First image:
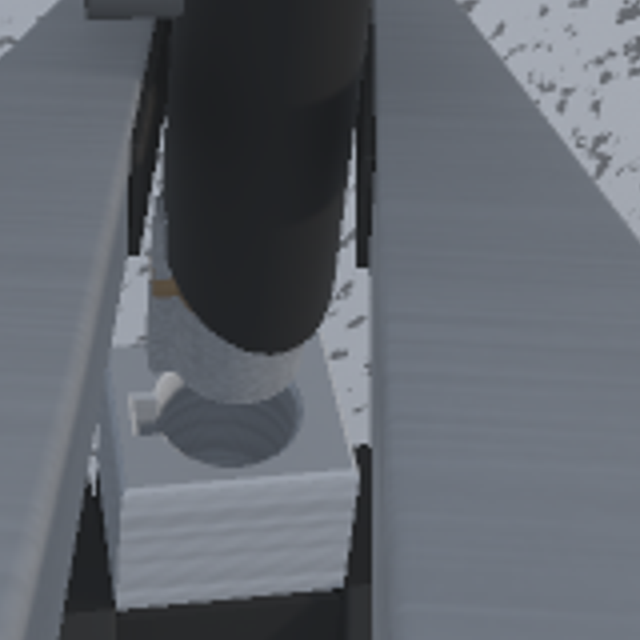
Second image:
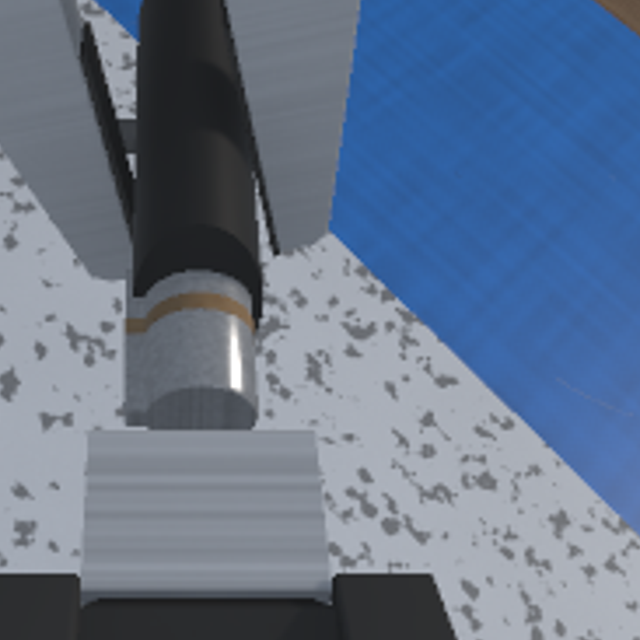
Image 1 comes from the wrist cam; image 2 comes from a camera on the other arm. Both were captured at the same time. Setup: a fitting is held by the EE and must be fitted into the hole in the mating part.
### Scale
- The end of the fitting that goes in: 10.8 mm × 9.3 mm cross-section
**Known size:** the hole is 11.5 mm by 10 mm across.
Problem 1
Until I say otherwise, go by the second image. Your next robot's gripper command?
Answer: It's lined up and straight, so push it straight in.
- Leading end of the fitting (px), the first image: (235, 354)
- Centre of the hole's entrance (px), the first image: (227, 406)
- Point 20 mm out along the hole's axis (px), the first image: (247, 196)
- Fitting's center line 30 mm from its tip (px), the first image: (267, 14)
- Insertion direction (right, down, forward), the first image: [-0.08, 0.84, 0.54]
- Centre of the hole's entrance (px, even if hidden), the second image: (199, 477)
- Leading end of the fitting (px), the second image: (200, 419)
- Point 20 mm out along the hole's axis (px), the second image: (194, 275)
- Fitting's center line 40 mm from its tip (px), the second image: (191, 85)
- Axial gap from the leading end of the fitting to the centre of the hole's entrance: 5.2 mm
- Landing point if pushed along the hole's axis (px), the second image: (202, 477)
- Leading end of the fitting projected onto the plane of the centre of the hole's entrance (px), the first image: (230, 406)

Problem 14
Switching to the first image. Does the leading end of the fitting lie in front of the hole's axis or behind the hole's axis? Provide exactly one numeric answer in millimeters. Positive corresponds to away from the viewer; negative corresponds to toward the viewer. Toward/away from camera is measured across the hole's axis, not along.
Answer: 0.1
